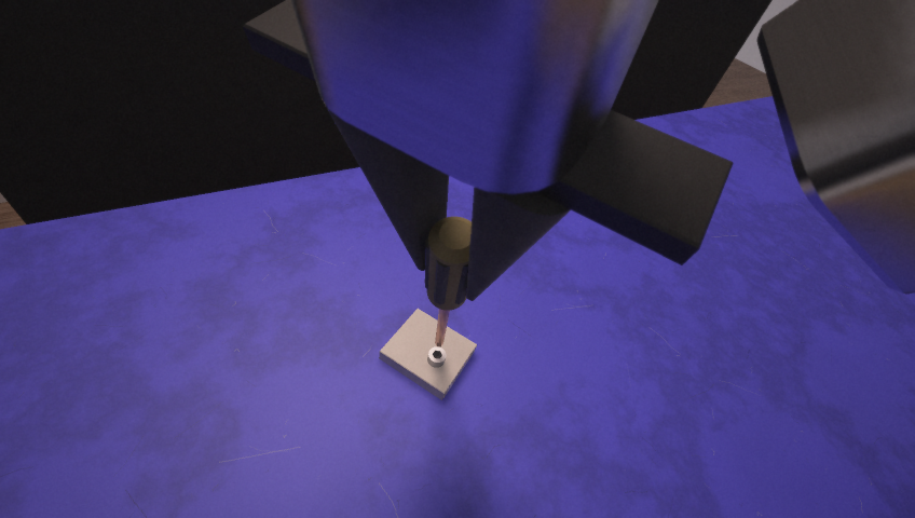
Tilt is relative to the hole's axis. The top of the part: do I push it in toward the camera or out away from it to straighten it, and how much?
Out away from the camera, 18 degrees
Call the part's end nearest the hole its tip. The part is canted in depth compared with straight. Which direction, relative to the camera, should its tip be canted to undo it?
Toward the camera
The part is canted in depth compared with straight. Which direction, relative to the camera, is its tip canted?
Away from the camera
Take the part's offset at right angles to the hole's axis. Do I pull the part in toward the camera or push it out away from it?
Pull it in toward the camera, 2.7 mm.
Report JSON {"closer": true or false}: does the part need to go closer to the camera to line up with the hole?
{"closer": true}
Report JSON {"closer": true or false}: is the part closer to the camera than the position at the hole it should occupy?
{"closer": false}
